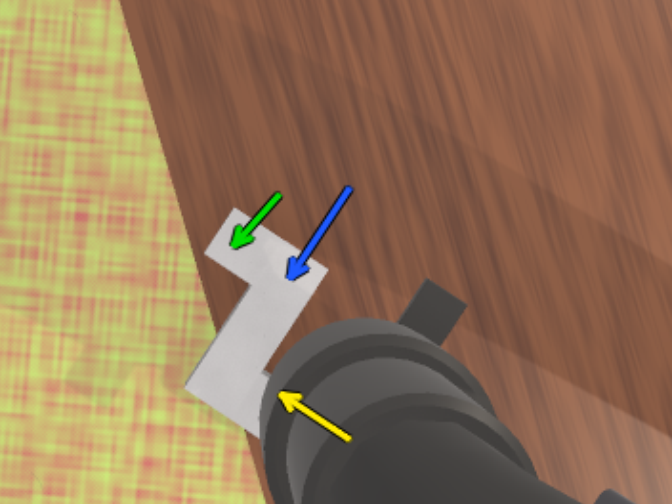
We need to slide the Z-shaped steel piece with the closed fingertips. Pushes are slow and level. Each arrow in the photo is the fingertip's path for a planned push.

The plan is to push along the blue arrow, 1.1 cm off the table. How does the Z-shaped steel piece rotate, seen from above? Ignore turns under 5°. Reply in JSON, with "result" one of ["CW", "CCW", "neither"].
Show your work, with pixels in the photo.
The push goes from (348, 189) to (290, 276).
In the photo, it goes mostly down.
The center of mass is at (255, 326).
The push's line passes through the center of mass.
Pushing down, through the center of mass, slides it with almost no turn.
Answer: {"result": "neither"}
